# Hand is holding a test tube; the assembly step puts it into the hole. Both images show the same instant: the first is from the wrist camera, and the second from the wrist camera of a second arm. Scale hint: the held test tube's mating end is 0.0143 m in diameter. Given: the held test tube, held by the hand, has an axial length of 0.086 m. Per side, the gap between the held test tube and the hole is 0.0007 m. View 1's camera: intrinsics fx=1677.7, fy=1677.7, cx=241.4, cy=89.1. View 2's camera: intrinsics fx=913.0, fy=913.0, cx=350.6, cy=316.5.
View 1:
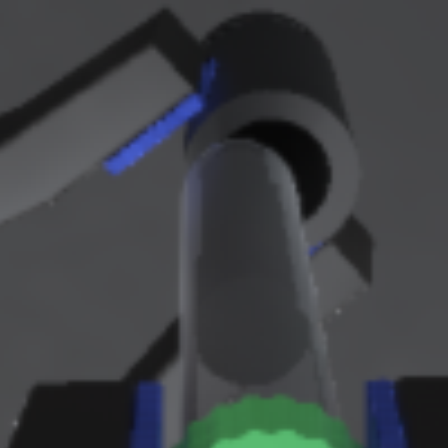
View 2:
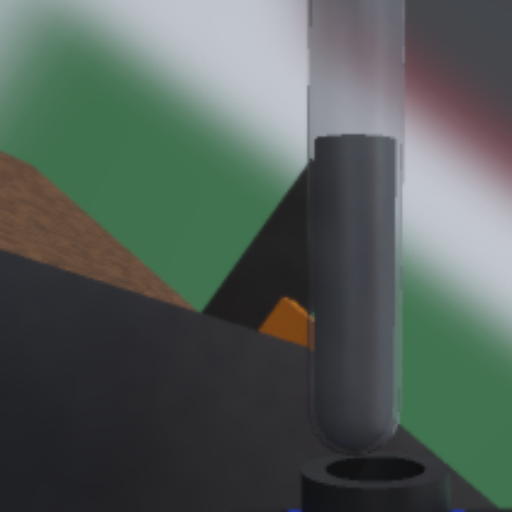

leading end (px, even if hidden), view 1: (237, 179)
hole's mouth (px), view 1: (271, 176)
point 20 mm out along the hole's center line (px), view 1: (277, 229)
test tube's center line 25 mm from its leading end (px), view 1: (244, 249)
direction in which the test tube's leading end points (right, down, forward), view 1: [-0.03, -0.27, 0.96]
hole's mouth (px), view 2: (375, 468)
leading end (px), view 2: (353, 454)
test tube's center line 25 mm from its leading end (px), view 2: (354, 291)
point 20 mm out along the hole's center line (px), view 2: (374, 341)
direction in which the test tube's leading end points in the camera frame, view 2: [-0.01, 1.00, 0.08]
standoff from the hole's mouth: 3 mm
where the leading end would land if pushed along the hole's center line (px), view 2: (353, 473)
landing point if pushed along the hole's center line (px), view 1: (237, 171)

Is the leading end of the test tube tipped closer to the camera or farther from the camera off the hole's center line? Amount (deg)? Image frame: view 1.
0°

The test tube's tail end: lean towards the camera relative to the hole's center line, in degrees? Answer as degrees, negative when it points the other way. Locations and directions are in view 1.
0

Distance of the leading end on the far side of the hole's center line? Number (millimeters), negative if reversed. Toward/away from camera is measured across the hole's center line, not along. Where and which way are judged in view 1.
-1

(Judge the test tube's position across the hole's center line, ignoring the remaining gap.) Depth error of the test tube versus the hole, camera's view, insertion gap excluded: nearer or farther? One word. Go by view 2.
nearer
